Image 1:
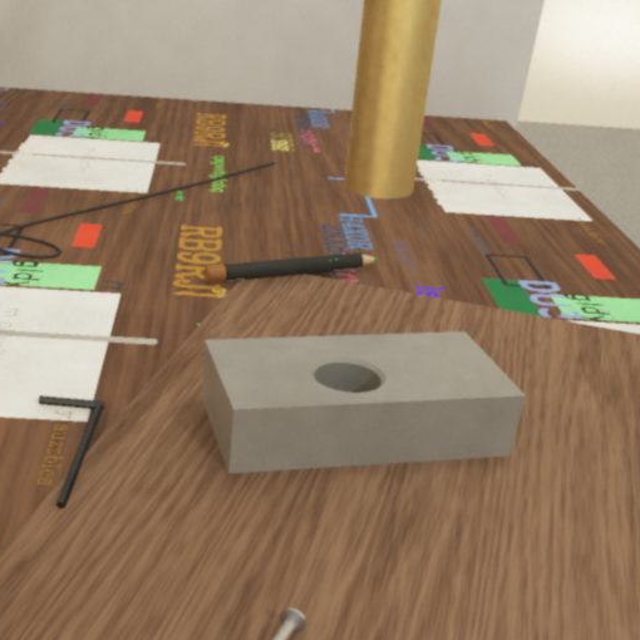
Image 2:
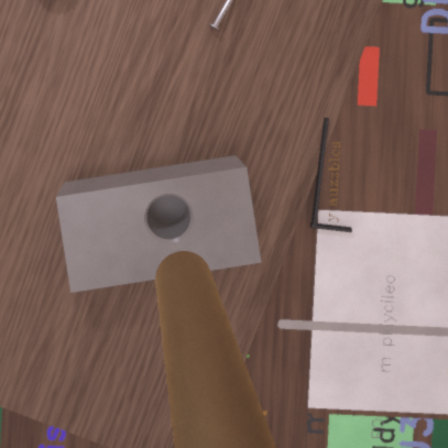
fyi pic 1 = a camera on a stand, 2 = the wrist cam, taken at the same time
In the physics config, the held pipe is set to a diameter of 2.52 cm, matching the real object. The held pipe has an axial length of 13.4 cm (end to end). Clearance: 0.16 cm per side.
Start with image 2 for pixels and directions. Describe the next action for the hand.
Shift the held pipe 1.3 mm to the left and 5.2 mm away from the viewer. Then slide it straight in.
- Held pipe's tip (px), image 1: [378, 188]
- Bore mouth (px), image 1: [347, 374]
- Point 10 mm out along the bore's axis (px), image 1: [351, 352]
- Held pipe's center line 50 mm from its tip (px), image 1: [397, 38]
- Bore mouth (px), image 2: [168, 218]
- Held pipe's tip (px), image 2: [183, 279]
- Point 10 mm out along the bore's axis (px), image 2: [170, 225]
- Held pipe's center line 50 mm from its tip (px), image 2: [204, 366]
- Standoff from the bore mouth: 79.0 mm
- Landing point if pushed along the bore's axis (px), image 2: [169, 210]
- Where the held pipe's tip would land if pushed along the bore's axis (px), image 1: [349, 380]
